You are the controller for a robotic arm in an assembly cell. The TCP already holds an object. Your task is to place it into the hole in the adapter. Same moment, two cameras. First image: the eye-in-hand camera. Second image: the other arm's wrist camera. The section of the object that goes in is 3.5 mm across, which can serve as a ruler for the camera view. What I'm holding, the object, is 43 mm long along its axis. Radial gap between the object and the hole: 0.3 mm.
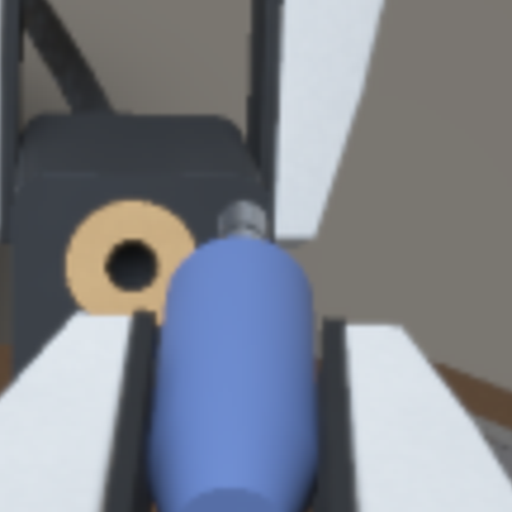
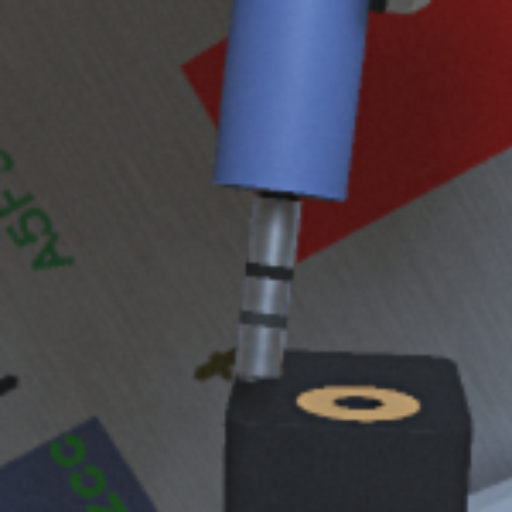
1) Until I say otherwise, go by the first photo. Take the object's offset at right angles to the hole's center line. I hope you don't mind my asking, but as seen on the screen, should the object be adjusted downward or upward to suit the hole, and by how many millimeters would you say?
Downward, 3.7 mm
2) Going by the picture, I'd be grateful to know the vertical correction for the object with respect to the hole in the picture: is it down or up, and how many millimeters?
Down, 3.7 mm
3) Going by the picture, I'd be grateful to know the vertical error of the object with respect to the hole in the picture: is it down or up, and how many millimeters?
Up, 3.7 mm
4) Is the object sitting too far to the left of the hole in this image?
No
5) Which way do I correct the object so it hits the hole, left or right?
left
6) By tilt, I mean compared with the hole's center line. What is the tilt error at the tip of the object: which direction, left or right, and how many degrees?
Right, 5°
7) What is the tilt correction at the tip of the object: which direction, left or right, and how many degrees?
Left, 5°
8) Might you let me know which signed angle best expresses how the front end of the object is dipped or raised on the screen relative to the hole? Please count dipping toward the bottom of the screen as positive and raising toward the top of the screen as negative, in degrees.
-10°
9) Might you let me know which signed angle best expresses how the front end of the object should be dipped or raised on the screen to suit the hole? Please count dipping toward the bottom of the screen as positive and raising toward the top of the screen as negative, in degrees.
+10°
